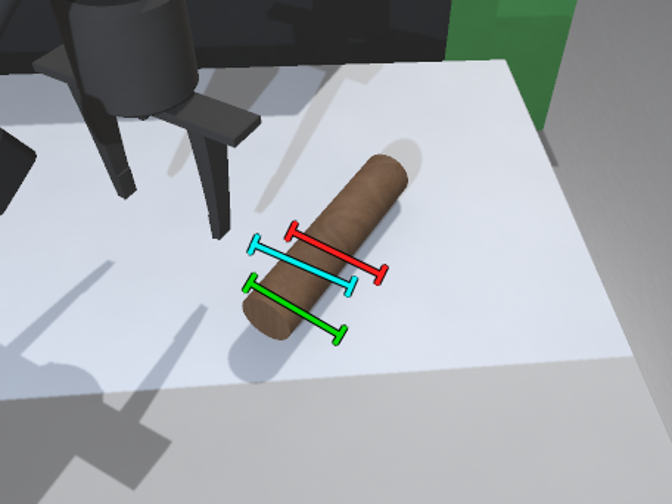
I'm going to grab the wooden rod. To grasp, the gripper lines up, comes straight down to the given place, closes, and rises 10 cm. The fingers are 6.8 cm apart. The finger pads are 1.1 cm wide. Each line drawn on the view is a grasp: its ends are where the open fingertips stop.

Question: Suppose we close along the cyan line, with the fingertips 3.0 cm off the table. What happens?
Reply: It slips out of the fingers as they lift.
